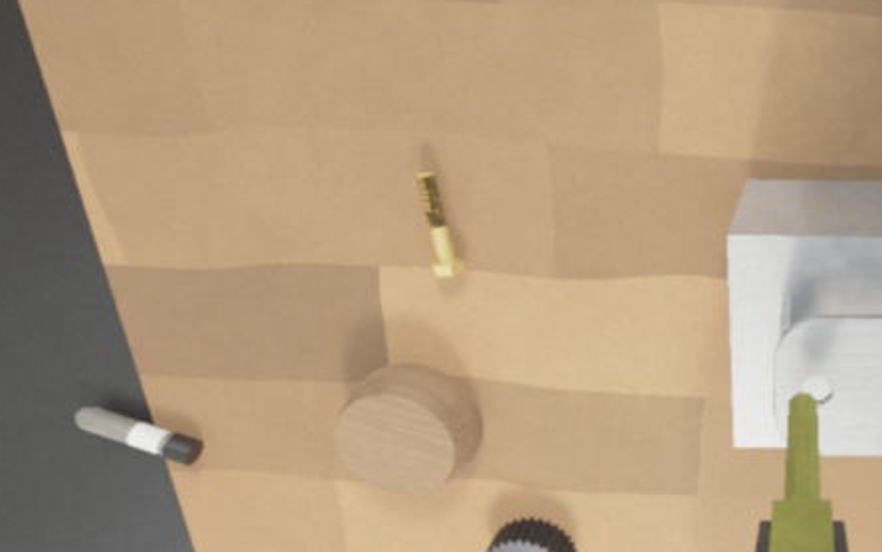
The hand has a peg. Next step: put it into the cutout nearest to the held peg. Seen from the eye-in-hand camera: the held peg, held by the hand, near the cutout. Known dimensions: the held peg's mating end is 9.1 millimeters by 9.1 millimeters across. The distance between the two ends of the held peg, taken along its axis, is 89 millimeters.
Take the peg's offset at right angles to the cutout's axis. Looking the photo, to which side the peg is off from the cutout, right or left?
Left
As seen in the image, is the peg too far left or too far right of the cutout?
Too far left
